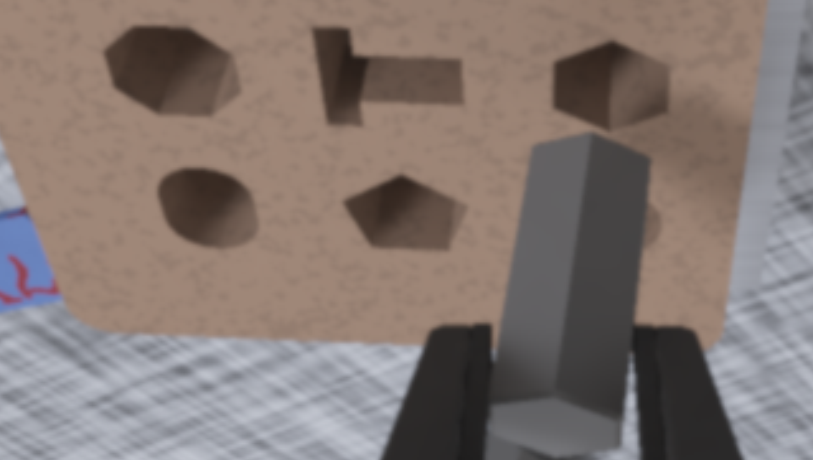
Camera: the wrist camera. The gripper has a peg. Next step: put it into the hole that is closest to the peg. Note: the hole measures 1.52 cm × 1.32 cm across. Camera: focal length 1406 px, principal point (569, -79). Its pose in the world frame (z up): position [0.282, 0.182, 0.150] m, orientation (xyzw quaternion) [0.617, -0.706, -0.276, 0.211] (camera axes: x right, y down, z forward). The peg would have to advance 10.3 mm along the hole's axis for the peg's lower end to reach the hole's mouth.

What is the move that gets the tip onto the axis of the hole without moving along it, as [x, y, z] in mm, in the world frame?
[1.0, -2.0, 0.0]

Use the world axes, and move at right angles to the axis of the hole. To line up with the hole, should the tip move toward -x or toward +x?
+x

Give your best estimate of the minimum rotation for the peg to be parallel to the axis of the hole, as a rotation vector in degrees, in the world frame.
[6, 6, 0]

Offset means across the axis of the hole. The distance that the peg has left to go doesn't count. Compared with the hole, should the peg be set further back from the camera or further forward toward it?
Further forward

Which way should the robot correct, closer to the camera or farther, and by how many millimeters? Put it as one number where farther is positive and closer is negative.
-1.3 mm

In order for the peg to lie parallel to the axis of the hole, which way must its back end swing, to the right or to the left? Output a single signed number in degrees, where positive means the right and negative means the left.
5

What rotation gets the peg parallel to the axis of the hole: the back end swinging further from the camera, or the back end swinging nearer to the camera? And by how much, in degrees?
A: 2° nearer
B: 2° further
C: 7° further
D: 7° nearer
D

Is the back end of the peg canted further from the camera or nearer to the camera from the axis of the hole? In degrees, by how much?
7° further

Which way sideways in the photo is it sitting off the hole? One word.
left

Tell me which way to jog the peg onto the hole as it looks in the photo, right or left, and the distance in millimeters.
Right, 1.8 millimeters

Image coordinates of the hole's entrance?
(610, 87)

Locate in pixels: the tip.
(591, 166)

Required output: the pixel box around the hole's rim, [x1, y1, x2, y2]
[552, 42, 671, 130]

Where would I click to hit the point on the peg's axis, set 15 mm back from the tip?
(573, 293)

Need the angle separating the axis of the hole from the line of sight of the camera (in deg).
47

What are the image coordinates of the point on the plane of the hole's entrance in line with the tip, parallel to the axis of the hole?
(594, 94)

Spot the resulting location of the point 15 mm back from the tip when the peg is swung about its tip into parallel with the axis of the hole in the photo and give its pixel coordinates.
(587, 285)

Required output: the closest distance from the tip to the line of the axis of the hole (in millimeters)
2.2
